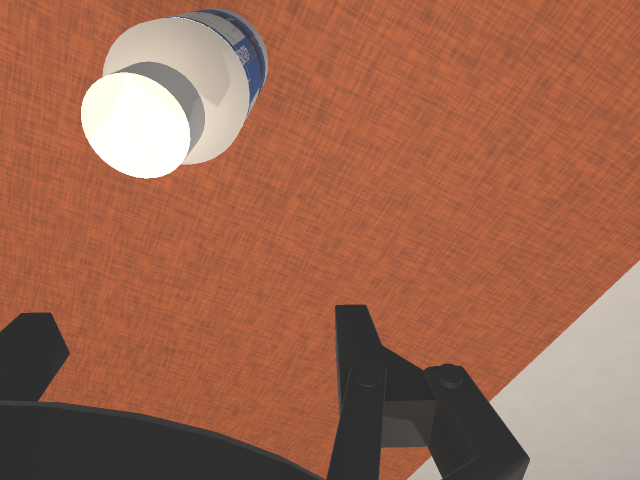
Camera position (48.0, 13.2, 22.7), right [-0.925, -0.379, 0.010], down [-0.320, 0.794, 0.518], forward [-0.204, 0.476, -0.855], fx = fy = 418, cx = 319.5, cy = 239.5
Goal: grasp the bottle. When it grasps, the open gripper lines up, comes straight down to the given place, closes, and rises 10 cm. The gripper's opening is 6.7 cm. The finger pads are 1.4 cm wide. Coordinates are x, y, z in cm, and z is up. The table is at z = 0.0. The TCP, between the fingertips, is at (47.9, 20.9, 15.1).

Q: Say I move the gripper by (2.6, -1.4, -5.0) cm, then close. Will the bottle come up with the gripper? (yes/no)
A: no
